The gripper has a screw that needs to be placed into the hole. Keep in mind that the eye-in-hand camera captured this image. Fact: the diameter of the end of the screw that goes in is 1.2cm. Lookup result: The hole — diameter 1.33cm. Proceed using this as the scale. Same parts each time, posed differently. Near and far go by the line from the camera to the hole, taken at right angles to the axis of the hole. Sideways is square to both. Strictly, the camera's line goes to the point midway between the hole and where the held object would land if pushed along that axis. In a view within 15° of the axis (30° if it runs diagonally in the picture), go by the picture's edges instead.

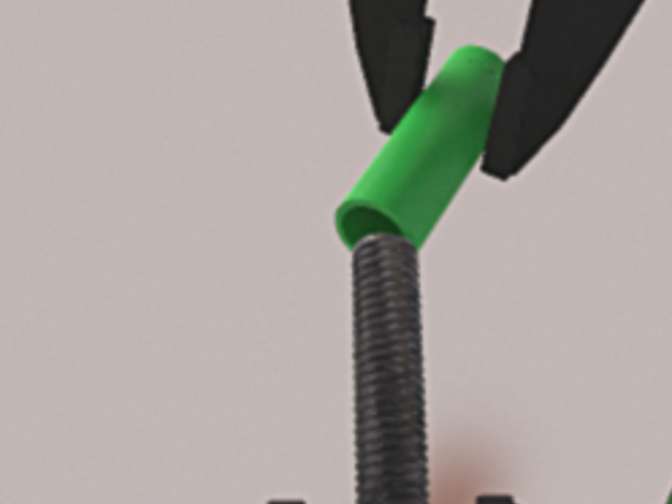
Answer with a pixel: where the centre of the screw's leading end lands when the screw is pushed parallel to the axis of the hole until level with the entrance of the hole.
[397, 233]

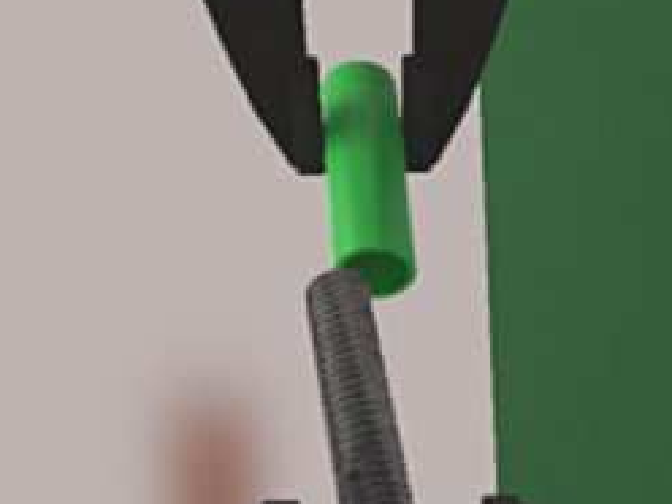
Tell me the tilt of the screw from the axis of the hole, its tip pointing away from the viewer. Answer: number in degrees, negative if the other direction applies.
9
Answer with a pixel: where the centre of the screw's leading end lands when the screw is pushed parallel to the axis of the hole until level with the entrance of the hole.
[333, 254]

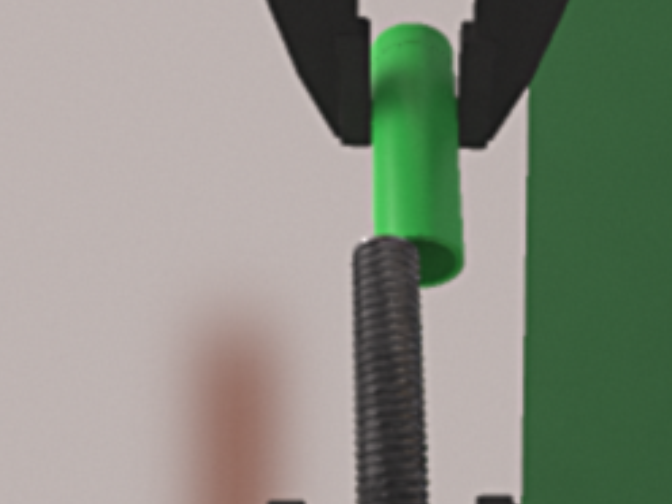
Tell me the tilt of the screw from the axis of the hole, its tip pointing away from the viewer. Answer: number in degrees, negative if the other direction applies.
-1
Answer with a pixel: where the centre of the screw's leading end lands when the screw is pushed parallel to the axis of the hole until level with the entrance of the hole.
[385, 251]

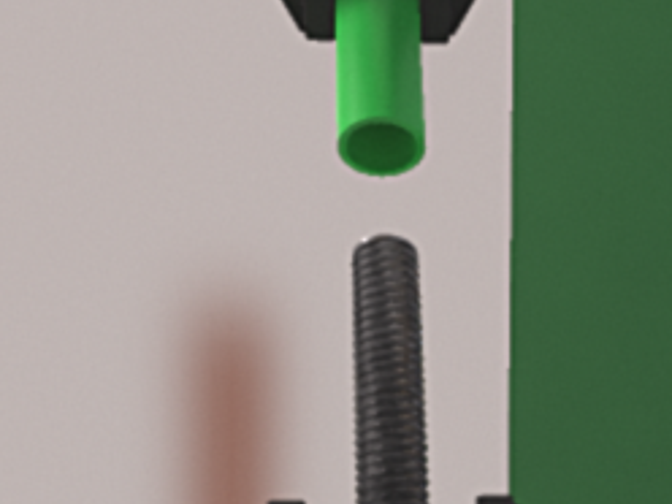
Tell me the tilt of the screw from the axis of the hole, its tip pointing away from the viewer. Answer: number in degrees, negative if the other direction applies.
0
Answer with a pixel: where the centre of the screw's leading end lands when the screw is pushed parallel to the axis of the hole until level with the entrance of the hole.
[381, 148]

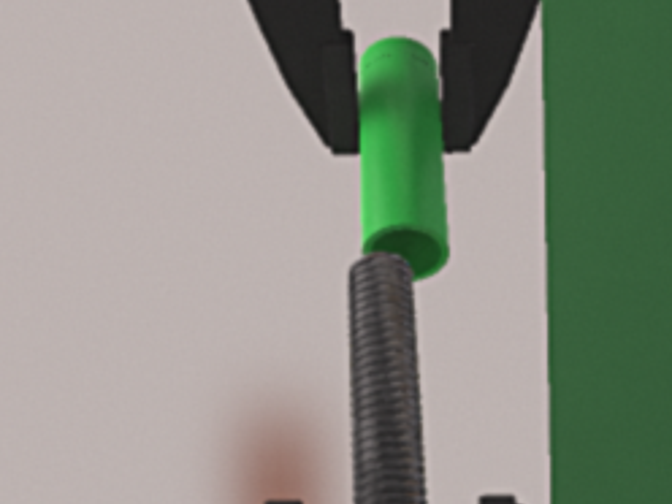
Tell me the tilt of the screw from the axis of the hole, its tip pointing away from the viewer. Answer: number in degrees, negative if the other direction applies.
2
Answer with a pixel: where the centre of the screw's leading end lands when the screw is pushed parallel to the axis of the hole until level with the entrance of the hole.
[379, 248]

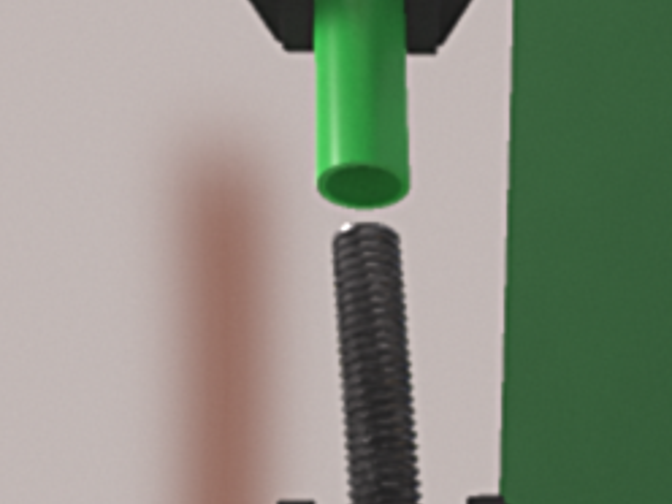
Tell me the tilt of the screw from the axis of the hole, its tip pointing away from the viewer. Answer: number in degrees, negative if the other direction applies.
1
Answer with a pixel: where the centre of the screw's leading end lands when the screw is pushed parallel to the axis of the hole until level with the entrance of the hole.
[364, 180]

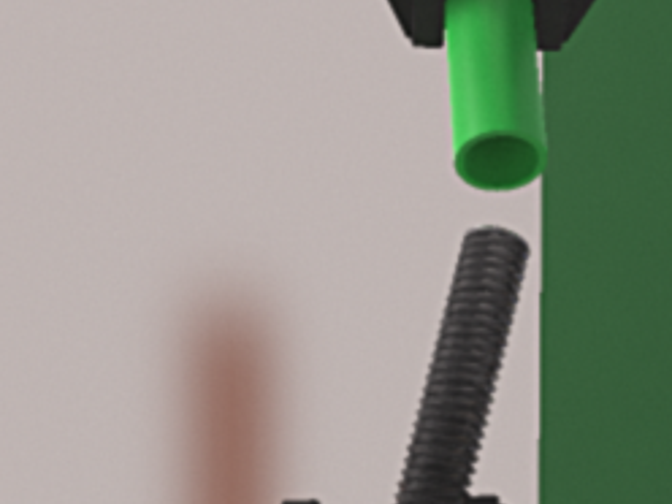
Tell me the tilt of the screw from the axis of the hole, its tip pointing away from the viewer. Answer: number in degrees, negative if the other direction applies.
-7
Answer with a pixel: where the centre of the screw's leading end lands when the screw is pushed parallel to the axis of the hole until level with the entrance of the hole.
[491, 167]

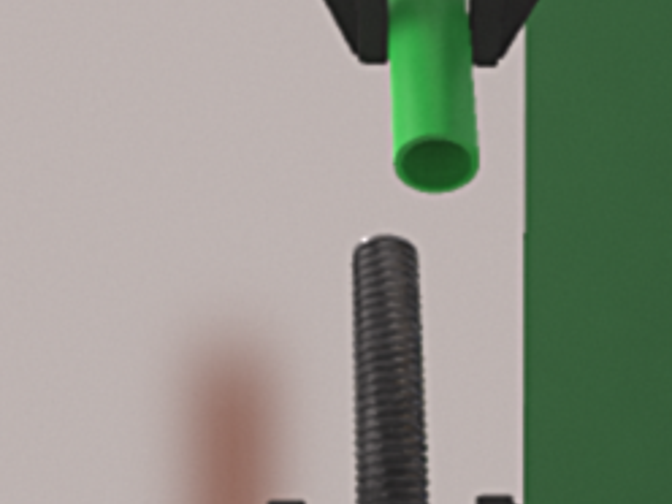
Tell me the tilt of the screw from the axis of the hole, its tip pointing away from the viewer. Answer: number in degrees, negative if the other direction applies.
-2
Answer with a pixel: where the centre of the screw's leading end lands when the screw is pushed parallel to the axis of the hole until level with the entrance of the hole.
[381, 152]
